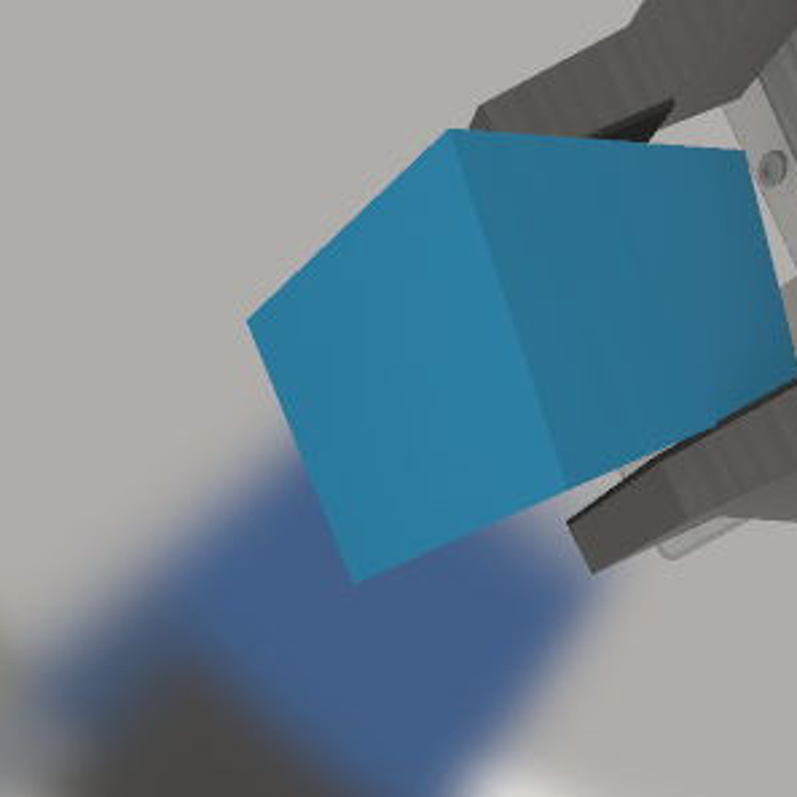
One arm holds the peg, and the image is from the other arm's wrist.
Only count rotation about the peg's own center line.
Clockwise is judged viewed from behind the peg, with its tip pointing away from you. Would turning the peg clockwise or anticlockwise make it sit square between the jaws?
clockwise

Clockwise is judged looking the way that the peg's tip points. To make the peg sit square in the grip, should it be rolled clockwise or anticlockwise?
clockwise

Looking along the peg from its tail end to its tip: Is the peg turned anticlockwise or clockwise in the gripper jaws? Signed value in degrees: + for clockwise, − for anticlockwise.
-10
